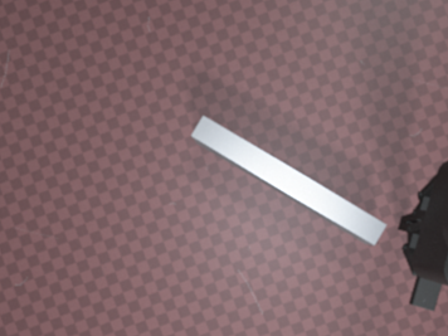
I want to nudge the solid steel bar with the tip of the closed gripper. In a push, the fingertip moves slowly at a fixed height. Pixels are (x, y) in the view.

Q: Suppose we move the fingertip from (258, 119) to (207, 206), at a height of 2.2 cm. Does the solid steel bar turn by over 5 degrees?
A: Yes.
